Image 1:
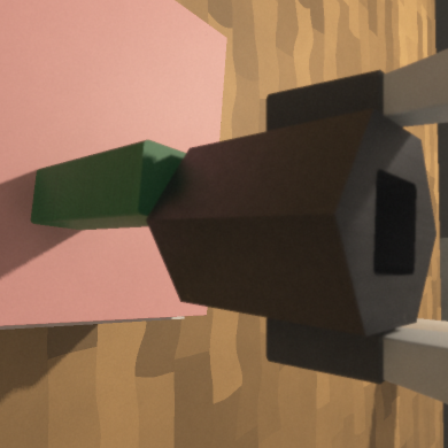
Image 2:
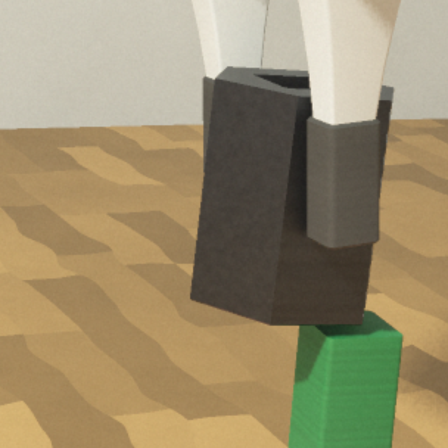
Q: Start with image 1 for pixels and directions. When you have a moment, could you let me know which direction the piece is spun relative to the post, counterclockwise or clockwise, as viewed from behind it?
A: Counterclockwise
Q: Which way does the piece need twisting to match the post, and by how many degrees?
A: Clockwise, 3°
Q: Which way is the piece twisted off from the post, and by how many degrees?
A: Counterclockwise, 3°
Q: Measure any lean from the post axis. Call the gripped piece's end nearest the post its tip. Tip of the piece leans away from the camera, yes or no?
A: Yes
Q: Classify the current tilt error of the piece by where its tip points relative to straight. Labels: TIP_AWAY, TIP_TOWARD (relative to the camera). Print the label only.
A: TIP_AWAY
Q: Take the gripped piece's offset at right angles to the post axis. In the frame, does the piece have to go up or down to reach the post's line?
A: It has to go up in the frame.
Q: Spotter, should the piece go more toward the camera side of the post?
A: Yes
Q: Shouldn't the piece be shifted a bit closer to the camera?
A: Yes
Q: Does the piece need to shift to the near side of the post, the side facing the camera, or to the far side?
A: near
